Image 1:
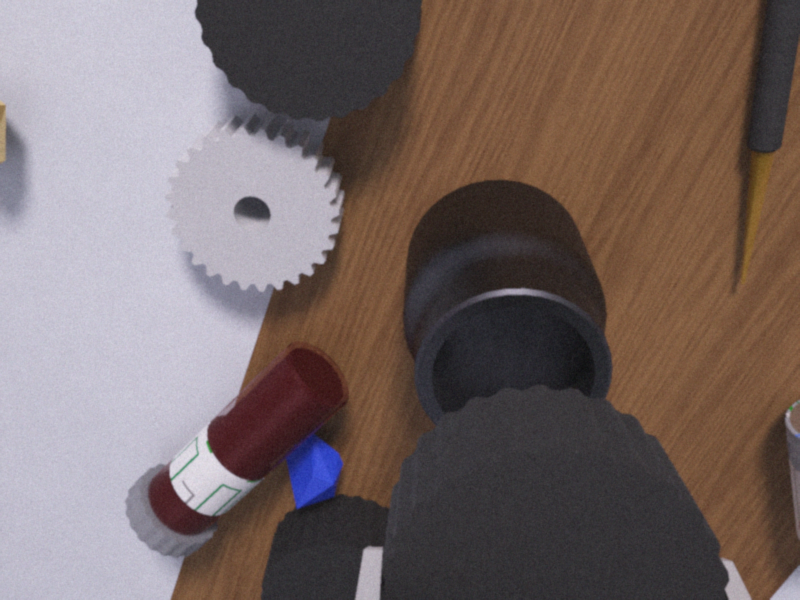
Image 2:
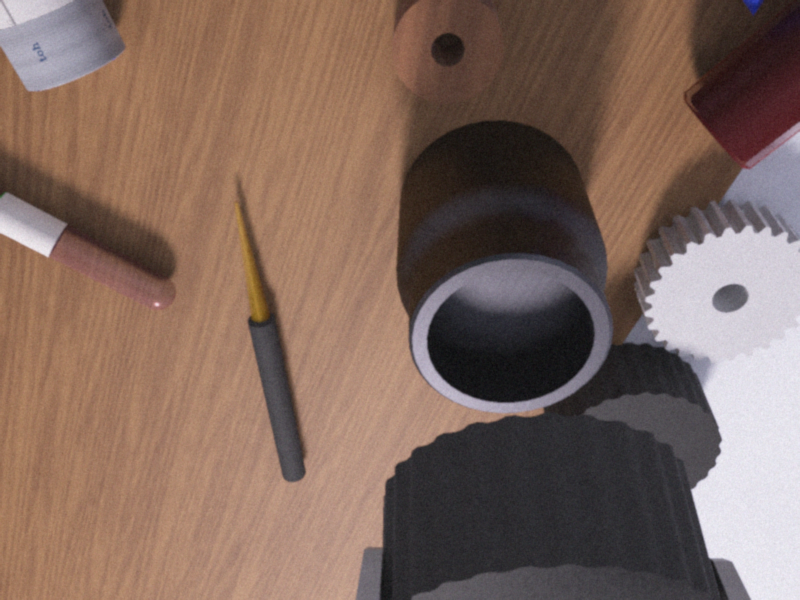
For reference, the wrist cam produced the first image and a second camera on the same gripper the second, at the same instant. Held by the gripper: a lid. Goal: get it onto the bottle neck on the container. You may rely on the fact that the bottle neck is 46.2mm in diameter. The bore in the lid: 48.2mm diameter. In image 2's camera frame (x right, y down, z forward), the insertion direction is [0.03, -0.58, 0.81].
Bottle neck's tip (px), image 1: (512, 378)
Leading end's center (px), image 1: (534, 521)
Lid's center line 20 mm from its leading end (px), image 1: (548, 588)
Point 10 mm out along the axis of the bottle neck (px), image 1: (516, 403)
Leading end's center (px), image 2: (532, 496)
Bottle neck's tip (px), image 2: (510, 341)
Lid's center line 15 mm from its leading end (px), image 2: (542, 578)
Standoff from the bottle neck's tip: 0.046 m
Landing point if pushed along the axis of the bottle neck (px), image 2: (510, 338)
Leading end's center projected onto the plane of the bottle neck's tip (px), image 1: (512, 381)

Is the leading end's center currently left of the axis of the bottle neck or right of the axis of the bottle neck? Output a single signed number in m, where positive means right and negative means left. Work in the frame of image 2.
0.000

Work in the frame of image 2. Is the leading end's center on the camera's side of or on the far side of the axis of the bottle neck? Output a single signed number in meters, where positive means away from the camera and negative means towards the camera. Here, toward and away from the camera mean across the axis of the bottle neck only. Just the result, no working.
-0.001

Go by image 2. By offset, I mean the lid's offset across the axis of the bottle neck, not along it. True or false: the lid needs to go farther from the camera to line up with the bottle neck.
True

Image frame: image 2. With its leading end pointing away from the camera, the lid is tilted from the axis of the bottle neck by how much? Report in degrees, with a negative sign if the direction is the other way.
-12

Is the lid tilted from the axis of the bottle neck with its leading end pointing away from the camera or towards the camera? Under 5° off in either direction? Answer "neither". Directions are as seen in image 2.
Towards
